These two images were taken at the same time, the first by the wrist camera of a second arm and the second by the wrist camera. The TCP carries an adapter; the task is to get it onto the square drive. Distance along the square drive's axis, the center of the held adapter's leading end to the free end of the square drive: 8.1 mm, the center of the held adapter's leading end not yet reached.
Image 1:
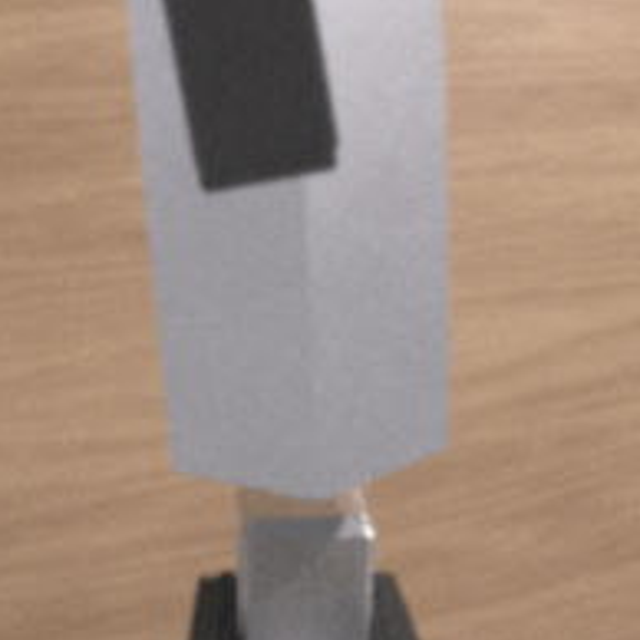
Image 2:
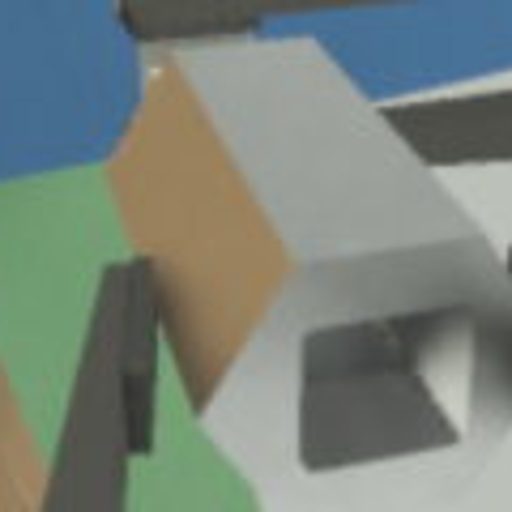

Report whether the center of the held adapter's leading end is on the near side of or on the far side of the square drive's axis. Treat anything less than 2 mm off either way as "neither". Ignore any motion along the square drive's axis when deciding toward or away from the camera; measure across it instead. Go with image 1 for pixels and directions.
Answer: near side
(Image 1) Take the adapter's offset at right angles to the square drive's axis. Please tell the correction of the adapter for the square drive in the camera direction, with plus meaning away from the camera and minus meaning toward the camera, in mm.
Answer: +2.8 mm
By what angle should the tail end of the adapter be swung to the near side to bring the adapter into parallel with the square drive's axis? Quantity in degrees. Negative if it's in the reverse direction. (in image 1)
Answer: -9
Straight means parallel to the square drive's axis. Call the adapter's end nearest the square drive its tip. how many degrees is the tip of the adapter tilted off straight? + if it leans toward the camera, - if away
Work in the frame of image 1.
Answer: -9°
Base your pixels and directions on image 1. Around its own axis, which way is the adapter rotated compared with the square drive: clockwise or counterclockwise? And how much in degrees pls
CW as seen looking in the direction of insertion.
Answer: 0°
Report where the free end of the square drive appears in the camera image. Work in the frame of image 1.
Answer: [303, 498]
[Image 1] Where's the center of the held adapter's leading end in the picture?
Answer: [305, 428]
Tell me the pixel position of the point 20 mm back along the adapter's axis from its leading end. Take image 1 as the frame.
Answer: [294, 220]
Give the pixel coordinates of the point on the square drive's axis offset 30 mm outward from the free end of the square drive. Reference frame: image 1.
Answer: [308, 190]
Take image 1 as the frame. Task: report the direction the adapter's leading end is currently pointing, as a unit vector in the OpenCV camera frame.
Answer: [0.08, 0.96, 0.27]
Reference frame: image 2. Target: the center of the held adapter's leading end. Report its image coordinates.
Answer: [242, 155]
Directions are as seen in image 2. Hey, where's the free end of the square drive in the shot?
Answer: [208, 127]
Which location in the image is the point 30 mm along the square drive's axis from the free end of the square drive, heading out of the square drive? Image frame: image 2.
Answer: [235, 246]
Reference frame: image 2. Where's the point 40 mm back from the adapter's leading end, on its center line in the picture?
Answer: [375, 374]
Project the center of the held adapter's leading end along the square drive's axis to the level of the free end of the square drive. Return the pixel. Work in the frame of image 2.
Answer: [234, 128]
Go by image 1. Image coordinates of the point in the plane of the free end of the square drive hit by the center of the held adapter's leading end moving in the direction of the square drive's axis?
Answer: [303, 508]
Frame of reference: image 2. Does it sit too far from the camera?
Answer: Yes.
